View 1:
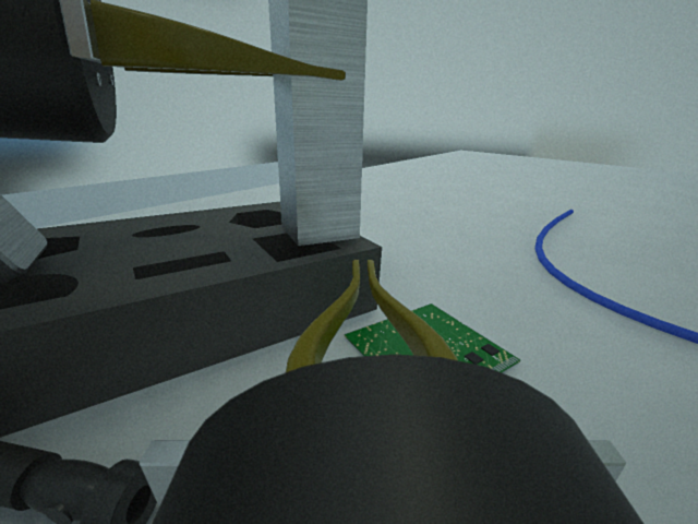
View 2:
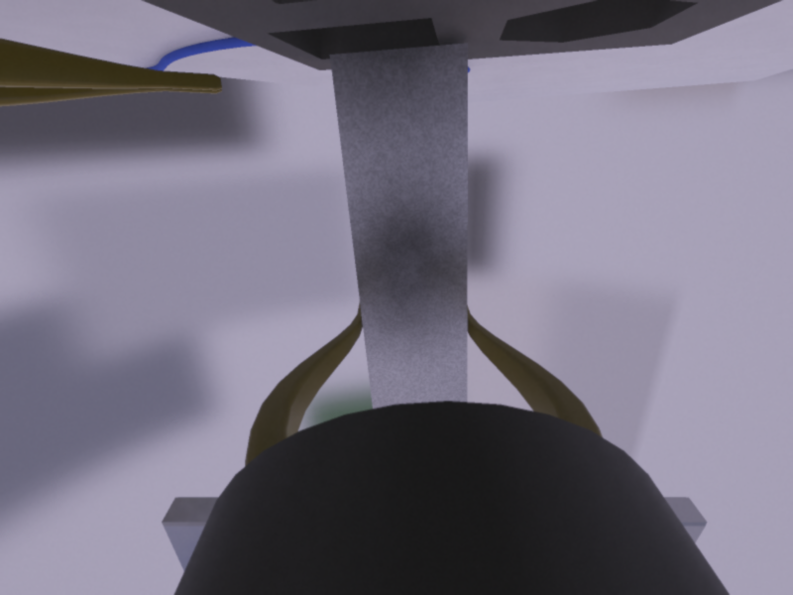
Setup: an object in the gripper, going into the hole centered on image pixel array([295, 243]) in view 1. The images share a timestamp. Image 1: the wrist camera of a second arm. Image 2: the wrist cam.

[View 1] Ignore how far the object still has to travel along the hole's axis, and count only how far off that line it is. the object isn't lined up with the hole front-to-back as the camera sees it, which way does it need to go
forward, toward the camera

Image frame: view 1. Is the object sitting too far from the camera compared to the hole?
Yes

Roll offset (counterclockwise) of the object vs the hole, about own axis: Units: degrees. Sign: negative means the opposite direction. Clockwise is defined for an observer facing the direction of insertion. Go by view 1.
-9

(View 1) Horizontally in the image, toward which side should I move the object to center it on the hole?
The left.

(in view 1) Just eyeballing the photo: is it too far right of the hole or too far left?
It's too far right.

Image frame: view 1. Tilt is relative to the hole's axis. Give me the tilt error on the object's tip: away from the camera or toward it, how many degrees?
Toward the camera, 2°

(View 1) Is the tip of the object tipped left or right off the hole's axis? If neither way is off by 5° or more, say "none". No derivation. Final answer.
none

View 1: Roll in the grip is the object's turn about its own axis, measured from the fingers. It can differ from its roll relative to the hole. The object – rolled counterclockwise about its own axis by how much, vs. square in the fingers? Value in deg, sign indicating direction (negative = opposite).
0
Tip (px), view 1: (319, 232)
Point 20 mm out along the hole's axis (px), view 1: (294, 212)
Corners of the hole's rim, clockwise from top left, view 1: (251, 238), (310, 229), (341, 248), (277, 262)
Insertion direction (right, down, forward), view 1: [-0.04, 0.91, 0.41]
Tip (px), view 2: (397, 60)
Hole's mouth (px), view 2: (365, 42)
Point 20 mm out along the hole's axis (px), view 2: (370, 118)
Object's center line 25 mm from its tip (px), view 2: (402, 140)
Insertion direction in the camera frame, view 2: [-0.04, -0.91, -0.40]
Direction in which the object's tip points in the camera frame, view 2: [-0.07, -0.92, -0.40]
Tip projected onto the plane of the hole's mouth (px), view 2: (397, 53)
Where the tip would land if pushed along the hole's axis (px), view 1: (319, 235)
